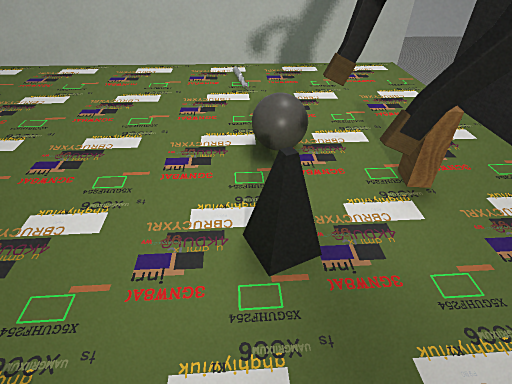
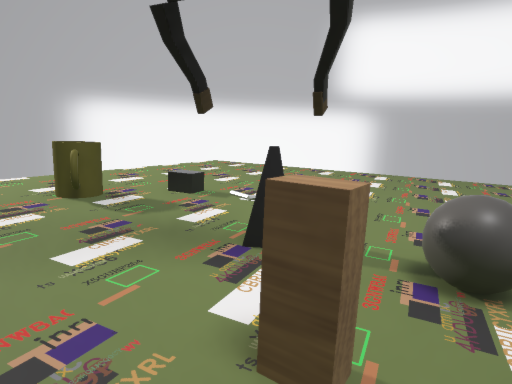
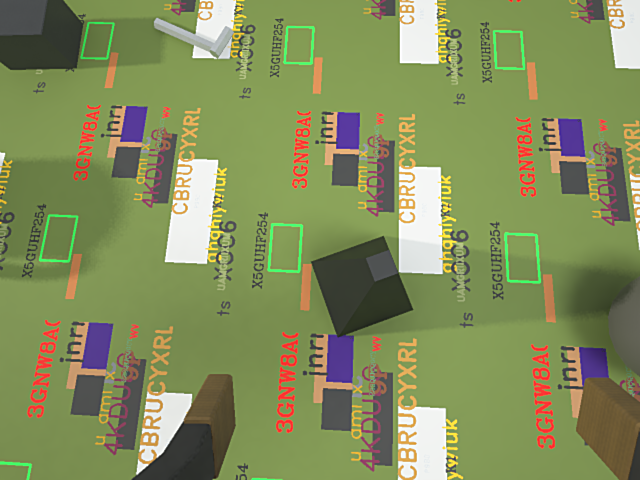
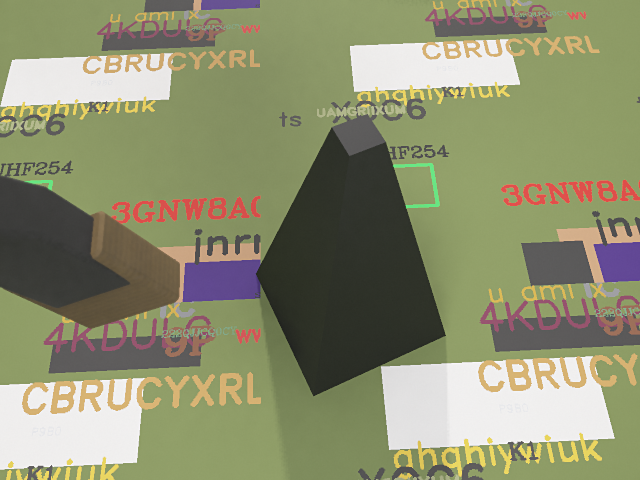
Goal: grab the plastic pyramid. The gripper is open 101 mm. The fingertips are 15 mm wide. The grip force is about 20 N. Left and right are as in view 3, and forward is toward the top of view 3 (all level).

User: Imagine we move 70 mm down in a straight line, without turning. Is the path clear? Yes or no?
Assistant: Yes
